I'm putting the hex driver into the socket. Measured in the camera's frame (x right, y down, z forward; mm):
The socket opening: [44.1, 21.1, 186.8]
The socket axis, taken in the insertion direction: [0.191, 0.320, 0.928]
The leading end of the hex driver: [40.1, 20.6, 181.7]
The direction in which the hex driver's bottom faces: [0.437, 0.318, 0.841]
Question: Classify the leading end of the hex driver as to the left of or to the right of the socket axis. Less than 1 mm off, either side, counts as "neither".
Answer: Left
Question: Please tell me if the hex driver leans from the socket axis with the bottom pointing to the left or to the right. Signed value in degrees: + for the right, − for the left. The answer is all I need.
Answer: 15
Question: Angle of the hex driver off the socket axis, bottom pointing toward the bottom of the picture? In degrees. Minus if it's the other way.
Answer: 2
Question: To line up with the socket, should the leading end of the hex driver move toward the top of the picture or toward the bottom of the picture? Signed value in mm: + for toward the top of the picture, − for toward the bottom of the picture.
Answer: 1.1
